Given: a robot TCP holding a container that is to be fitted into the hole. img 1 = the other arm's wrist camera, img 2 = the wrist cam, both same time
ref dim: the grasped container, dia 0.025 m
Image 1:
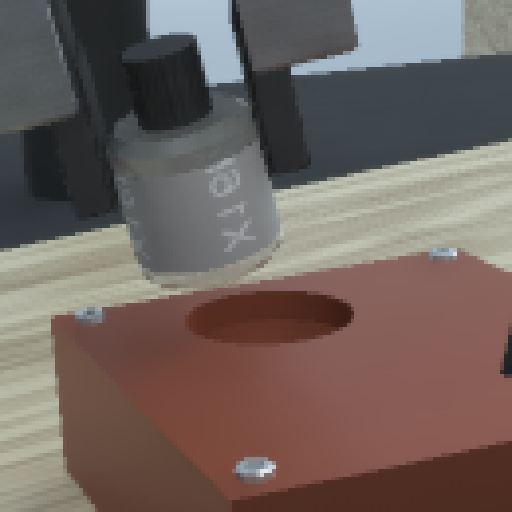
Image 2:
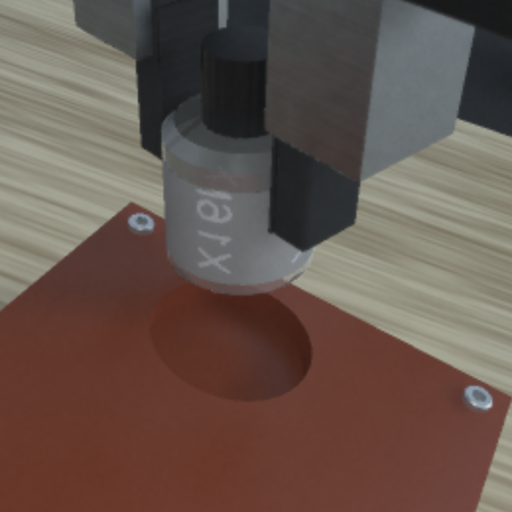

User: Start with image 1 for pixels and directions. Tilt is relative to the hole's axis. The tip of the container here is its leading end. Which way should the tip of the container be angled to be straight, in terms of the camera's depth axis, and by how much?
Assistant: Toward the camera, 8°
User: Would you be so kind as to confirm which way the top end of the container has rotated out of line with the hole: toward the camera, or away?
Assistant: Toward
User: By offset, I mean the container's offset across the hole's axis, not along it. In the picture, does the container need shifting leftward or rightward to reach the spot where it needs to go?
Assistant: It needs shifting rightward.
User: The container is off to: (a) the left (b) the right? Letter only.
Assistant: a
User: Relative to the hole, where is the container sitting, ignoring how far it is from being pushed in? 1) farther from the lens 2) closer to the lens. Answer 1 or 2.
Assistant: 1
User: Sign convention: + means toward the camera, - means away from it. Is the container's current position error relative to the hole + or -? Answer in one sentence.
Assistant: The error is -.
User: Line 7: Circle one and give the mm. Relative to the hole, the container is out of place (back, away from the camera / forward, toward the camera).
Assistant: Back, away from the camera, 7.1 mm
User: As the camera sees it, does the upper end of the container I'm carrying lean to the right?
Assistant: No
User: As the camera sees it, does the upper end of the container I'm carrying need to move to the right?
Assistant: Yes
